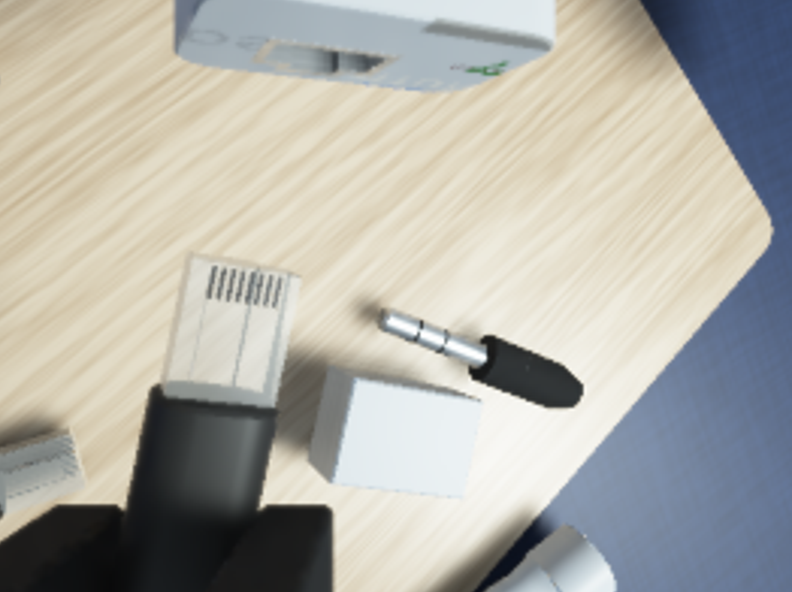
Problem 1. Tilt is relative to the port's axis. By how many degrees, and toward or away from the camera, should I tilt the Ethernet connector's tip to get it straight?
3.7 degrees, away from the camera.
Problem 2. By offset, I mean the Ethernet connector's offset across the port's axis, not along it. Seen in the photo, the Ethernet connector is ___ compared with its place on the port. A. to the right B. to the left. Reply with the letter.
B
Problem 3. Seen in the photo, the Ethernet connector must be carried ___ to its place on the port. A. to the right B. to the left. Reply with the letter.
A
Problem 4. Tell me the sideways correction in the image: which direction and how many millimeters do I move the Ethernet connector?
Right, 8.7 mm
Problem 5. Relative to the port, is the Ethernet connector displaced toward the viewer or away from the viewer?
Away from the viewer
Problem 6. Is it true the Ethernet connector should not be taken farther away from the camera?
Yes
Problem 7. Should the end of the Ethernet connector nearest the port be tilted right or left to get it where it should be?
left
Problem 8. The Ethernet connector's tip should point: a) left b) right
a
